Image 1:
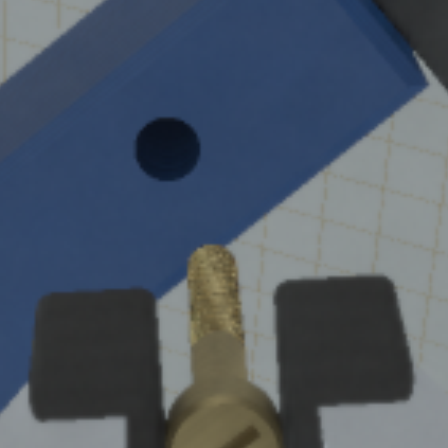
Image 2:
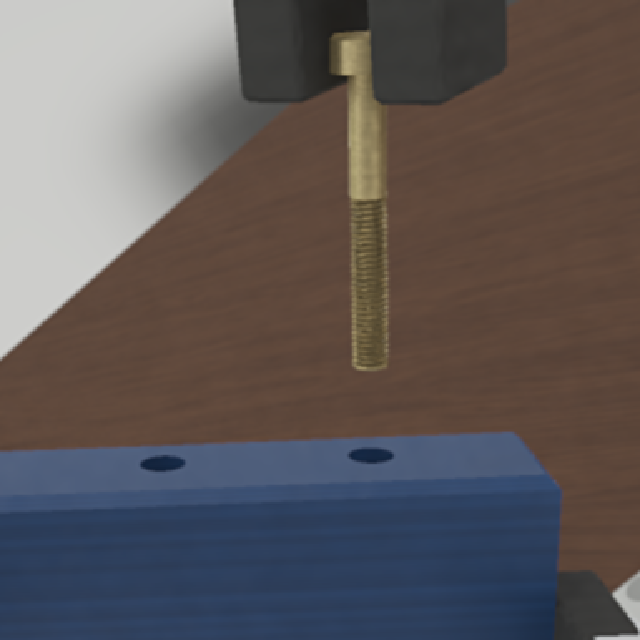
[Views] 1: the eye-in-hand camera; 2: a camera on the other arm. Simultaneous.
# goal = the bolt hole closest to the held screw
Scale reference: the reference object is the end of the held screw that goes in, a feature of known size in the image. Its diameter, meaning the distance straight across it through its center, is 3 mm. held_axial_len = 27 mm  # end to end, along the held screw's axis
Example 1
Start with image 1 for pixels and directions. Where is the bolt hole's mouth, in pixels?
[167, 149]

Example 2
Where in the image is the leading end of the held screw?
[212, 267]

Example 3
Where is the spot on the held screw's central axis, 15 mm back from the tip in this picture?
[218, 361]

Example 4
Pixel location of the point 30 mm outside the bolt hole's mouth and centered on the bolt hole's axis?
[167, 295]

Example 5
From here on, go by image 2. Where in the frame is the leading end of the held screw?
[370, 365]

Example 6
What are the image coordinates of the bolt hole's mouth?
[371, 455]

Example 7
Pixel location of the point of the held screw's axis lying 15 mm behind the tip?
[368, 187]

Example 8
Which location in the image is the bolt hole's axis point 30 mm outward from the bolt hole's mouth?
[373, 116]

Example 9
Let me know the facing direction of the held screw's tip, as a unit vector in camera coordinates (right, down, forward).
[0.06, 0.94, 0.33]

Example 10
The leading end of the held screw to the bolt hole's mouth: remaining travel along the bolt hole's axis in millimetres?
10.0 mm

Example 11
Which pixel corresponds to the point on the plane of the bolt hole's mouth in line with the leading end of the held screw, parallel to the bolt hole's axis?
[369, 476]

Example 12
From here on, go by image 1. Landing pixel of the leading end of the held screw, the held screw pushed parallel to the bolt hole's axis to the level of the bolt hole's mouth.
[209, 220]

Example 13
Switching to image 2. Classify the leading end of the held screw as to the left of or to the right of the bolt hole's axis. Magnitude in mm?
0.1 mm left

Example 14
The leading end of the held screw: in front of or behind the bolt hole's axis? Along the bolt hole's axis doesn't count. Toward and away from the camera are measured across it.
in front

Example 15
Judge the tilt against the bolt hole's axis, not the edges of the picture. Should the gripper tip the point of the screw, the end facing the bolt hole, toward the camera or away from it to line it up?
Toward the camera

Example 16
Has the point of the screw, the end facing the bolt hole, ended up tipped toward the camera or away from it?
Away from it
